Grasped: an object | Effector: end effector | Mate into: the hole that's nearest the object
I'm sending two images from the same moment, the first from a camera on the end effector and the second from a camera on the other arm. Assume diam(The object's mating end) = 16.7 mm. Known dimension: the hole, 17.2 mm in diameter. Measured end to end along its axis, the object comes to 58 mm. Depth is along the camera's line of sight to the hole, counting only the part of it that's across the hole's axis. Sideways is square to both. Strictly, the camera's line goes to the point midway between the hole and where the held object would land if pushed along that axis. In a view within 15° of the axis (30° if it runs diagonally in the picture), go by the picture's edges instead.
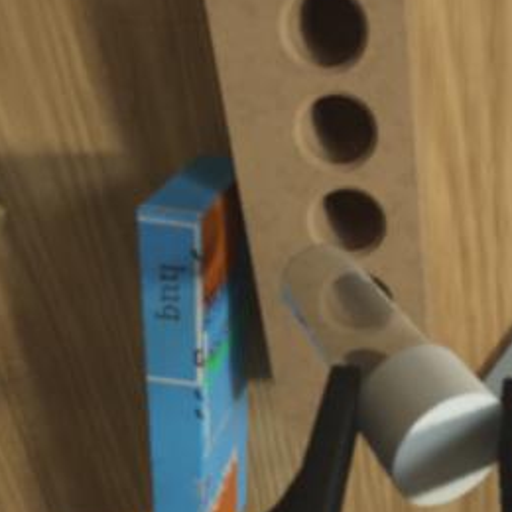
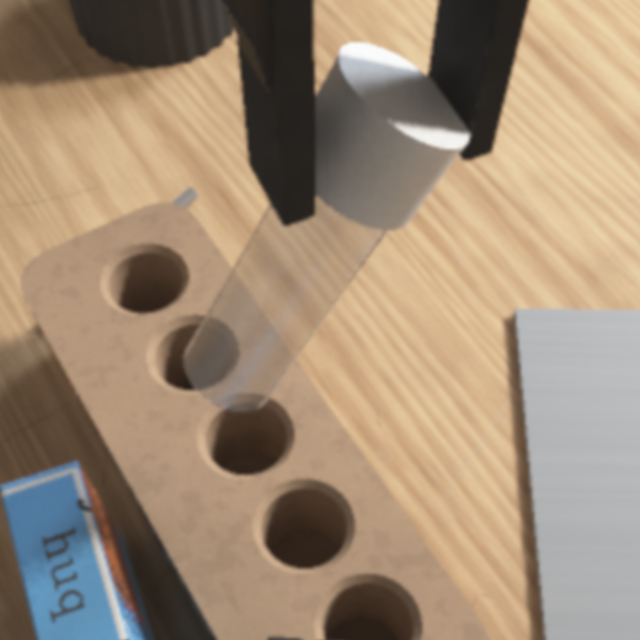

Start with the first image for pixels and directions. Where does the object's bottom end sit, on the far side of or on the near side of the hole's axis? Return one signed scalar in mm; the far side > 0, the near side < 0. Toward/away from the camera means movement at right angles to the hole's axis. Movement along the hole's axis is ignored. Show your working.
The first image: tip at [316, 277], hole at [346, 223]
The second image: tip at [225, 377], hole at [246, 435]
Let g be the gap along the axis, d the offset away from the first image's camera, and s the offset to the right in the first image
s ≈ -1.7 mm
In the first image it looks 13.3 mm out along the axis: 0.42 g + 0.91 d + 0.01 s = 13.3
In the second image it looks 10.7 mm out along the axis: 0.46 g - 0.88 d - 0.08 s = 10.7
Solving: g = 27.1 mm, d = 2.1 mm
So: 2.1
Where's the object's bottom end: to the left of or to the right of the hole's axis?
Left
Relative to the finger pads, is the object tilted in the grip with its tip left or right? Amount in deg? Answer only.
31° left
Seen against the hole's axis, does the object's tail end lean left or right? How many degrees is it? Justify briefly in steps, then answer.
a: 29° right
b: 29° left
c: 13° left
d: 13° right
Tip at [316, 277]
50 mm back along its center line: [426, 416]
If it were straight, that would be at [251, 433]
The difference has a component of 158.2 px right
At about 6.45 px/mm, that's 158.2 / 6.45 = 24.5 mm
Its tail end leans asin(24.5 / 50) = 29° that way, so its tip points left
So: a
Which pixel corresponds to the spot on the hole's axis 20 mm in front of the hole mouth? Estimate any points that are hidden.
[332, 258]
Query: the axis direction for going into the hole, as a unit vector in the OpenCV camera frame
[0.04, -0.41, 0.91]
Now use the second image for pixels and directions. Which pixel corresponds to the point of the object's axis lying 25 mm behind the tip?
[289, 277]
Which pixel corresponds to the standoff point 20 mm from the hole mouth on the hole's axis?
[237, 385]
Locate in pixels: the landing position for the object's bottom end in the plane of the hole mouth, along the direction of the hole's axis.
[238, 445]
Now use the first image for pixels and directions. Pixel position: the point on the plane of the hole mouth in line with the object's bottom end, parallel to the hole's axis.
[337, 228]
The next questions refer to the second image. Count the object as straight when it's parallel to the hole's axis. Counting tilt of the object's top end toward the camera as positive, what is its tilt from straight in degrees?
-8°
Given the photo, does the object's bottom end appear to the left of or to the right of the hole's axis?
Left
